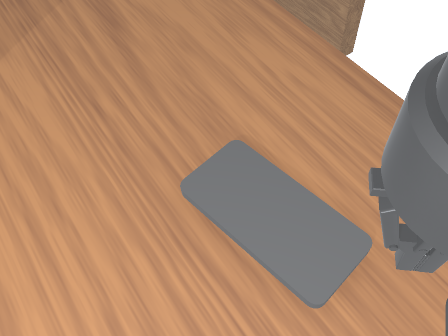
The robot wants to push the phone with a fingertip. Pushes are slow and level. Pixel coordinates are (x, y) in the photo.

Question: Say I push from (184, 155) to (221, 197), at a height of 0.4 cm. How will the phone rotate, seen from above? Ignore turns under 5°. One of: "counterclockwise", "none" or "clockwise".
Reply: counterclockwise
